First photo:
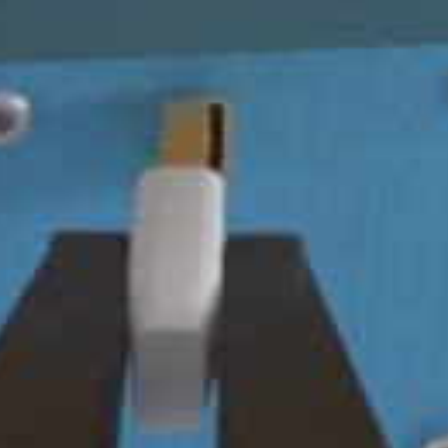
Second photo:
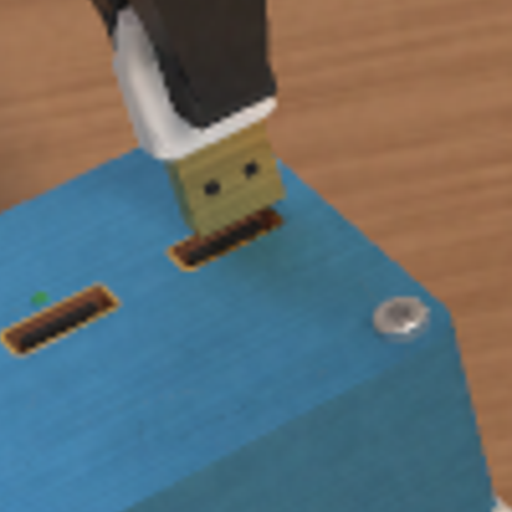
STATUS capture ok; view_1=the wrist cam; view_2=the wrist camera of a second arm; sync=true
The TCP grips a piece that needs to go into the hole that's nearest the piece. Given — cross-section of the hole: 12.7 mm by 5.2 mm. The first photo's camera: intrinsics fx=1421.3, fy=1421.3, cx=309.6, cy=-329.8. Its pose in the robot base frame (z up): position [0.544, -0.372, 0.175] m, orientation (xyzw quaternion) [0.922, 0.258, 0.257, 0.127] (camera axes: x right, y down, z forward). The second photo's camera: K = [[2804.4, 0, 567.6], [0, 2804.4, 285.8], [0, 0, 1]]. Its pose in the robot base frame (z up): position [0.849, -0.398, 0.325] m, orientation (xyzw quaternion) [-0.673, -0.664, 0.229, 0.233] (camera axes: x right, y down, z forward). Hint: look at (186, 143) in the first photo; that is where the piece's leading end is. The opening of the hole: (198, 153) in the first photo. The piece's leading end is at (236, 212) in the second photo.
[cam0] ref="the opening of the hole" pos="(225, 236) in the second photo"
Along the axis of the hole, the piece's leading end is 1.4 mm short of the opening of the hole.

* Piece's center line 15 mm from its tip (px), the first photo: (178, 254)
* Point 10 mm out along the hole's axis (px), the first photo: (204, 224)
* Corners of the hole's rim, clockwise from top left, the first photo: (173, 105), (224, 103), (222, 199), (172, 202)
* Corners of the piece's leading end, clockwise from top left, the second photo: (185, 227), (271, 184), (287, 197), (200, 240)
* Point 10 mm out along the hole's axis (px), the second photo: (205, 169)
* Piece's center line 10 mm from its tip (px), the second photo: (213, 142)
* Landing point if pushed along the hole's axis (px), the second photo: (239, 221)
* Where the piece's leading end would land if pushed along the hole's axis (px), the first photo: (185, 133)

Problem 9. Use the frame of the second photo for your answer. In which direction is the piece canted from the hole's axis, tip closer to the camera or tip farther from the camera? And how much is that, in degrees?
5° closer

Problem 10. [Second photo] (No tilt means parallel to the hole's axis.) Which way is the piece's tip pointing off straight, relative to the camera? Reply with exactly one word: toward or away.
toward

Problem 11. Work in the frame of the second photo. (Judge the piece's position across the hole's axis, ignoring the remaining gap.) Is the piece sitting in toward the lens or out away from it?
out

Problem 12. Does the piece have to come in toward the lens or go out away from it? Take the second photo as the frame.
in

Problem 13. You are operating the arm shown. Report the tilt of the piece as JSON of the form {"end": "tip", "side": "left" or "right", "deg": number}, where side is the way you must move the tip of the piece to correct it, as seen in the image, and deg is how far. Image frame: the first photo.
{"end": "tip", "side": "left", "deg": 5}

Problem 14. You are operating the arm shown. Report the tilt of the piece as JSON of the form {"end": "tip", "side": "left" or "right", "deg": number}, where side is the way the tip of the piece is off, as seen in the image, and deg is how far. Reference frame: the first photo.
{"end": "tip", "side": "right", "deg": 5}
